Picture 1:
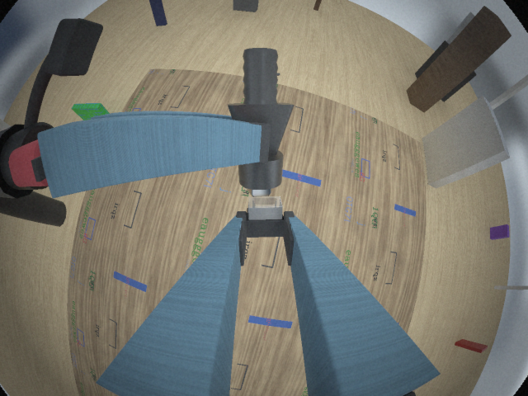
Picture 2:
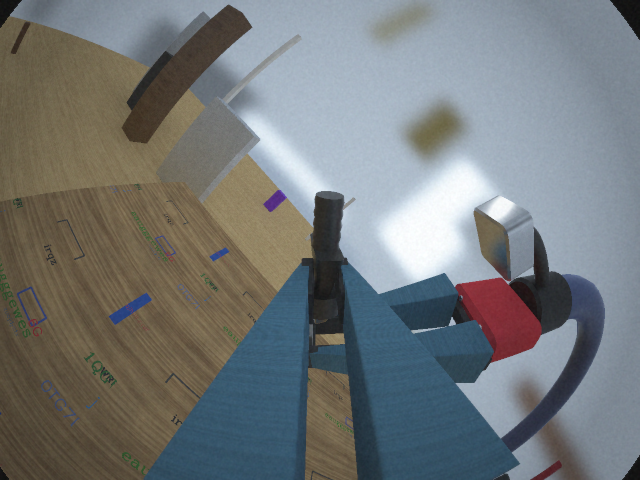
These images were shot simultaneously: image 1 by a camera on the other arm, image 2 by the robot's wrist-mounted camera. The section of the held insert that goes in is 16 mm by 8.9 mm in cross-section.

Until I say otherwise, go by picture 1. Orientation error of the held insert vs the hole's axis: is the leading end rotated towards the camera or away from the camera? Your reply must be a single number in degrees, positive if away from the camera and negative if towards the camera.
4
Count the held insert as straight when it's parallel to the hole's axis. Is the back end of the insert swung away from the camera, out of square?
No
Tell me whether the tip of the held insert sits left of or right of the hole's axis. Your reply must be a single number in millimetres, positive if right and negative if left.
-3.0
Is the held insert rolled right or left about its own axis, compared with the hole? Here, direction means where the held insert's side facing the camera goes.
Right
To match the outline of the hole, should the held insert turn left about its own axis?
Yes
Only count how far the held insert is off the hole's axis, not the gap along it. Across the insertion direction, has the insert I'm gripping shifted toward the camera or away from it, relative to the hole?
It has shifted toward the camera.
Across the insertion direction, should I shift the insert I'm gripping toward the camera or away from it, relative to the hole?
I should shift it away from the camera.
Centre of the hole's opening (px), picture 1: (265, 201)
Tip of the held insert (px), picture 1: (260, 193)
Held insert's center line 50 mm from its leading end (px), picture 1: (260, 105)
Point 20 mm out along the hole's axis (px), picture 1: (265, 172)
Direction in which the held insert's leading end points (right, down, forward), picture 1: [0.00, 0.84, 0.55]
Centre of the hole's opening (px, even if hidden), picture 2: (301, 325)
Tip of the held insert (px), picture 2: (319, 316)
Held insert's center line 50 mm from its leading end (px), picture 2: (325, 247)
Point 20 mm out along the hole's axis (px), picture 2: (299, 303)
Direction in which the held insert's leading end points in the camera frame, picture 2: [-0.06, 0.89, 0.46]
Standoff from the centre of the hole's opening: 11.6 mm
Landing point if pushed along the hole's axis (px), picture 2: (319, 328)
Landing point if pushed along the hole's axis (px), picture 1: (260, 210)
